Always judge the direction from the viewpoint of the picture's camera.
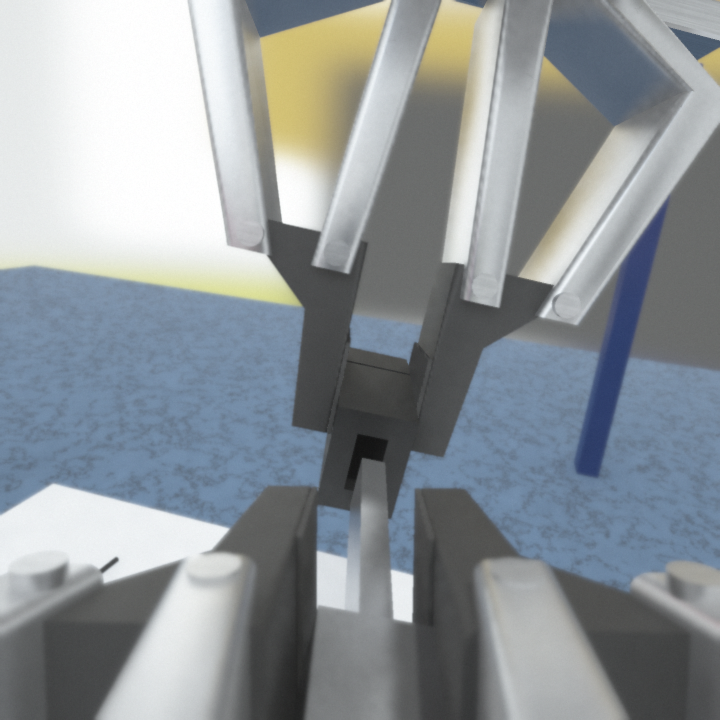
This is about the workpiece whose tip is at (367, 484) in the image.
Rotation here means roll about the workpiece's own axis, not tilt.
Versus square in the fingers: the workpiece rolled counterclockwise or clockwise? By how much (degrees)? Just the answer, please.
12 degrees clockwise
